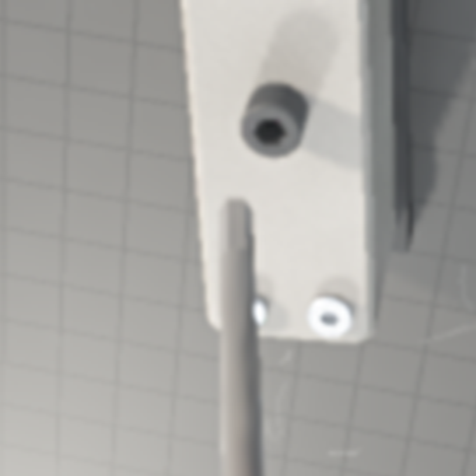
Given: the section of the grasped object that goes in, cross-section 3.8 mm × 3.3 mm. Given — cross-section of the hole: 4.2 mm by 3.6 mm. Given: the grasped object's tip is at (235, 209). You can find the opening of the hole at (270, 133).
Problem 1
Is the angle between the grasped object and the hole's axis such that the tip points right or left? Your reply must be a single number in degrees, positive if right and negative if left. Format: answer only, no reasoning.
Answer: -11
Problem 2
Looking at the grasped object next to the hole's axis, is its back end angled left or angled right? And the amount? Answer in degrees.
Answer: Right, 11°
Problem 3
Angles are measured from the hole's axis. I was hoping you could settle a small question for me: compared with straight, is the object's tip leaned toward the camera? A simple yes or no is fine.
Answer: No
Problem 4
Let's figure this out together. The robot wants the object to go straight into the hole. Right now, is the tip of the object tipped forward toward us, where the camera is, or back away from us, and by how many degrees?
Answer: Back away from us, 4 degrees.
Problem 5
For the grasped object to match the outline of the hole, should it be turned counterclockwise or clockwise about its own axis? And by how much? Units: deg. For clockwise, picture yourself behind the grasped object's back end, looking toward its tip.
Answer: Unclear from this view: somewhere between 23° clockwise and 8° counterclockwise. A closer look or another angle would help.
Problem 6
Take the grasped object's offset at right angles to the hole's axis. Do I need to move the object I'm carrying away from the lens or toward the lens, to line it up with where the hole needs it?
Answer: I need to move it away from the lens.
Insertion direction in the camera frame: [0.19, -0.50, 0.84]
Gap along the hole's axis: 20.2 mm
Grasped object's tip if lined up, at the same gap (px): (238, 228)
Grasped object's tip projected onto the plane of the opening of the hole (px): (267, 115)
